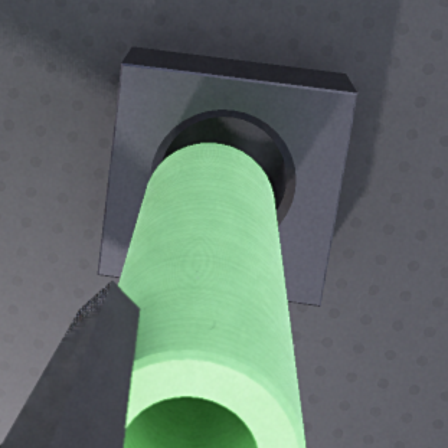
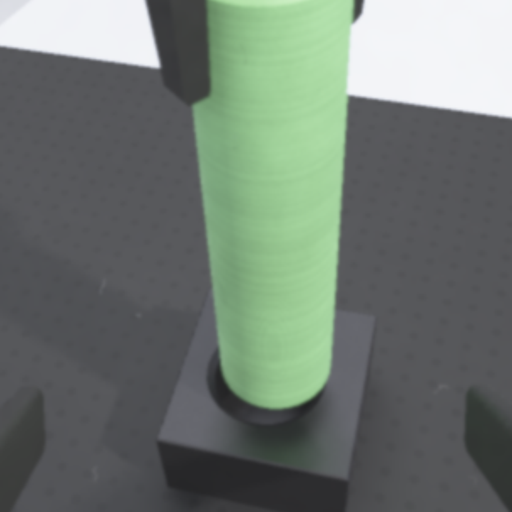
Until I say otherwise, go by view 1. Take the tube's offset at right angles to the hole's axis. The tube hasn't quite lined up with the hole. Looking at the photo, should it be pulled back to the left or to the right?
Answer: It should be pulled back to the right.
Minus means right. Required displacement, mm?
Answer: -2.7 mm
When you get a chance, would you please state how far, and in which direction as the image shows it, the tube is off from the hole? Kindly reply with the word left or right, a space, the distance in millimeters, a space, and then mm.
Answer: left 2.7 mm
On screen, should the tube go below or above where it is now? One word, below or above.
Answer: above
